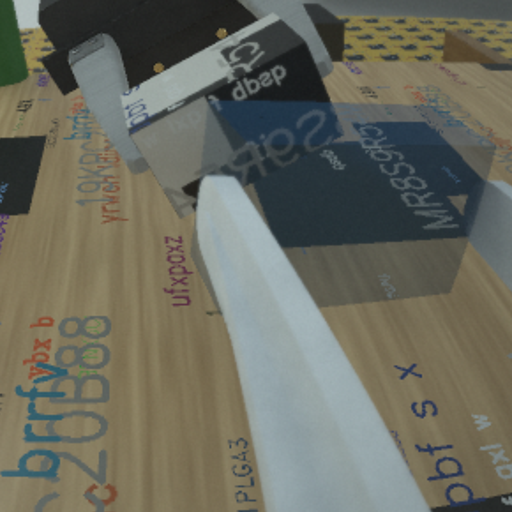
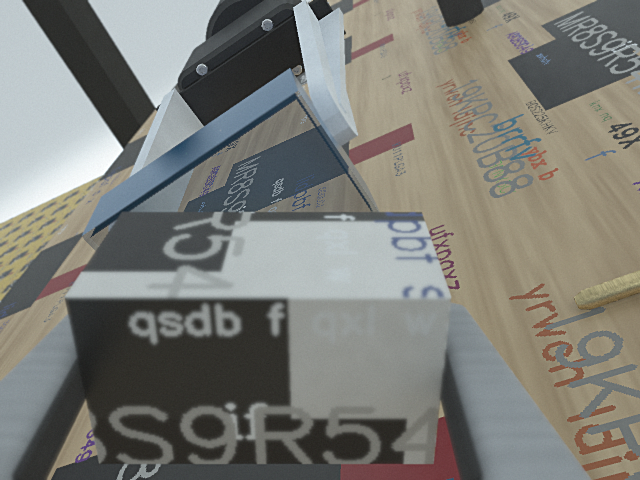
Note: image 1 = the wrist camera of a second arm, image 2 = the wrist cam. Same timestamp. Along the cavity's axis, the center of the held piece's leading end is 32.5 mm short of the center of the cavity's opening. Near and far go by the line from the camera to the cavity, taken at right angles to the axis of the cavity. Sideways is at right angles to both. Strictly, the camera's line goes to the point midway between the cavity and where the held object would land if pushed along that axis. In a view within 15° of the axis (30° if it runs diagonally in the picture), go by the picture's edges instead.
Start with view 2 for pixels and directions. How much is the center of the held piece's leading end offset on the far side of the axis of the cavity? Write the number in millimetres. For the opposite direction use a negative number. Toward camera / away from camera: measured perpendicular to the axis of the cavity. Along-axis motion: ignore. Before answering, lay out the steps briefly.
View 2: leading end at [274, 286], cavity at [236, 227]
View 1: leading end at [241, 134], cavity at [319, 178]
Let g be the gap along the axis, d the offset away from view 2's camera, and s the offset to the right in view 2
s ≈ 7.5 mm
In view 2 it looks 11.2 mm out along the axis: 0.42 g + 0.9 d - 0.05 s = 11.2
In view 1 it looks 23.5 mm out along the axis: 0.61 g - 0.75 d + 0.24 s = 23.5
Solving: g = 32.7 mm, d = -2.4 mm
Answer: -2.4

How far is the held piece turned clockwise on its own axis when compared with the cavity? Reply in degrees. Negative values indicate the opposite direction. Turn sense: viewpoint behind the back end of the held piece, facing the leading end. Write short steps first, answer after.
Across its leading end, its midline runs from [133, 286] to [415, 286]
Matched to the cavity, that would run from [164, 348] to [397, 217]
So it's rolled about 33° clockwise
Answer: 33

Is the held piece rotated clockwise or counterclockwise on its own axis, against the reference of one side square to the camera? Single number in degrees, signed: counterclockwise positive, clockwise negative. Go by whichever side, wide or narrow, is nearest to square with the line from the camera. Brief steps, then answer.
Across its leading end, its midline runs from [133, 286] to [415, 286]
Square to the camera, that would run from [132, 270] to [413, 303]
So it's rolled about 8° counterclockwise
Answer: 8
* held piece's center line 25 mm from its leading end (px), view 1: [221, 99]
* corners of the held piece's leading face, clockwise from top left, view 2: [122, 211], [421, 211], [410, 353], [143, 353]
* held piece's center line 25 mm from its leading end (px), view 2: [264, 369]
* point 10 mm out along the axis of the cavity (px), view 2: [236, 246]
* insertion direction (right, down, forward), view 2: [-0.11, -0.44, 0.89]
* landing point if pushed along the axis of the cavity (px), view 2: [267, 217]
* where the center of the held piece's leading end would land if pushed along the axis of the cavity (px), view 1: [289, 187]
